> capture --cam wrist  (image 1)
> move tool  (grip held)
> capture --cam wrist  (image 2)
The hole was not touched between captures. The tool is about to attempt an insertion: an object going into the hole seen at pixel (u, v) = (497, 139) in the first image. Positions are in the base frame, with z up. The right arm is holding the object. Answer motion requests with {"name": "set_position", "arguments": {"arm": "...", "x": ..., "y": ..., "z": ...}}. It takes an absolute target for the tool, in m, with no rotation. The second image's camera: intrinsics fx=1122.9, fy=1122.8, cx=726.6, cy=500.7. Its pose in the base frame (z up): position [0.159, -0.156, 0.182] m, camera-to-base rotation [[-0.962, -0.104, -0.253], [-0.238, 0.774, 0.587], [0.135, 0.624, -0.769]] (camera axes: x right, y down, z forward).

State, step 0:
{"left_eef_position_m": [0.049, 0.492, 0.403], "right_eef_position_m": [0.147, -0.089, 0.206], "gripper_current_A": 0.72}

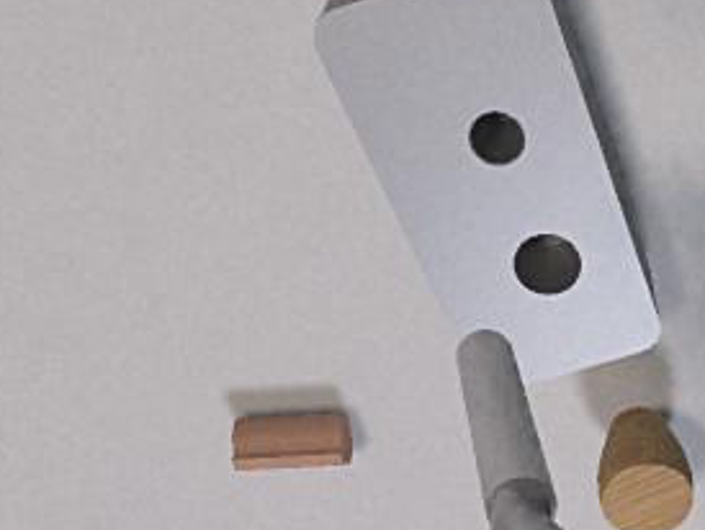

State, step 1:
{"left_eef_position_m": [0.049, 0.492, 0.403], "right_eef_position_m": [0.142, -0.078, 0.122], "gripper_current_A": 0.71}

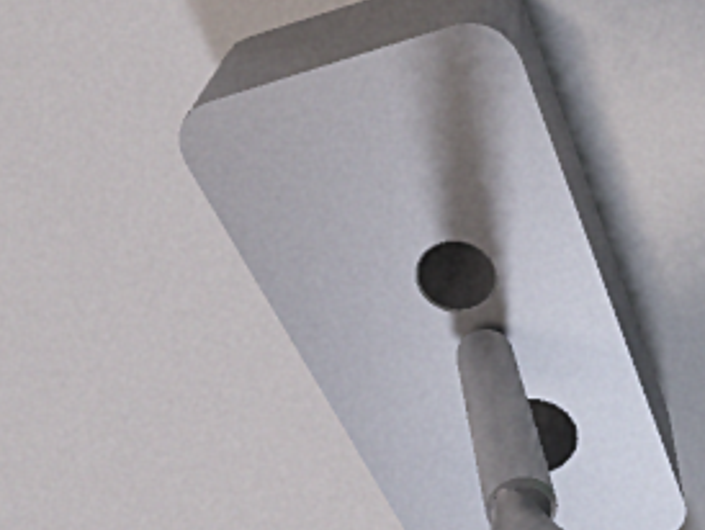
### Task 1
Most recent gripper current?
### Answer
0.71 A
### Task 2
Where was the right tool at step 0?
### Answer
[0.147, -0.089, 0.206]
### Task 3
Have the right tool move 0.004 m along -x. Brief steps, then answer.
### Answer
Now at [0.142, -0.078, 0.122]
Move by [-0.004, 0.000, 0.000]
x: 0.142 - 0.004 = 0.138
y: -0.078 + 0.000 = -0.078
z: 0.122 + 0.000 = 0.122
=> {"name": "set_position", "arguments": {"arm": "right", "x": 0.138, "y": -0.078, "z": 0.122}}
